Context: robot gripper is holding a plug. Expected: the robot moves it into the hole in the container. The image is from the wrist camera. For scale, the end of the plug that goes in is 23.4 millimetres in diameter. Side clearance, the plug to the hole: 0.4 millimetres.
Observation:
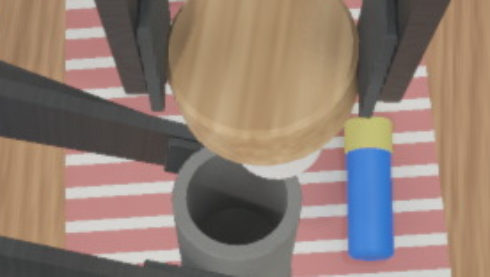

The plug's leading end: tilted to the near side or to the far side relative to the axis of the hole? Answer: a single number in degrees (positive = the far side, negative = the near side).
3.9
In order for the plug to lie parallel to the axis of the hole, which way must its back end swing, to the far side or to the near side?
far side
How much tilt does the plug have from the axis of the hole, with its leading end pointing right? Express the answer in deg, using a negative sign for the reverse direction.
7.0
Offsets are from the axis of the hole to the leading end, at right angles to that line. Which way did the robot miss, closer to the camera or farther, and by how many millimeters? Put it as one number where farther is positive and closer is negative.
+1.7 mm
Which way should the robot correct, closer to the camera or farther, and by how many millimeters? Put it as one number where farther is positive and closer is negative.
-1.7 mm
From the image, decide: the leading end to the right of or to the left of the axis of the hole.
right
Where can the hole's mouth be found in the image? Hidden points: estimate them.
(236, 197)
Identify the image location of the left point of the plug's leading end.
(232, 135)
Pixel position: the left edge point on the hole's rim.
(186, 194)
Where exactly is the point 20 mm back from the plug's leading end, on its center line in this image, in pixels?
(269, 93)
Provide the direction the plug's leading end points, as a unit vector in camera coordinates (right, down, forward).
[0.13, 0.37, 0.92]
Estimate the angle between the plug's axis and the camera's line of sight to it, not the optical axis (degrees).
23.4
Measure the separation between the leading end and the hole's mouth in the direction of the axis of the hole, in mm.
30.3
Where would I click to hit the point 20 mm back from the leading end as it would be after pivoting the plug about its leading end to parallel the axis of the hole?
(282, 87)
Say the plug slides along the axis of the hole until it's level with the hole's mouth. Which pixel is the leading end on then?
(271, 192)
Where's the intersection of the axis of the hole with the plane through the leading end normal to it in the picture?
(237, 140)
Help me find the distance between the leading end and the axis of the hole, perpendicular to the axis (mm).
8.4
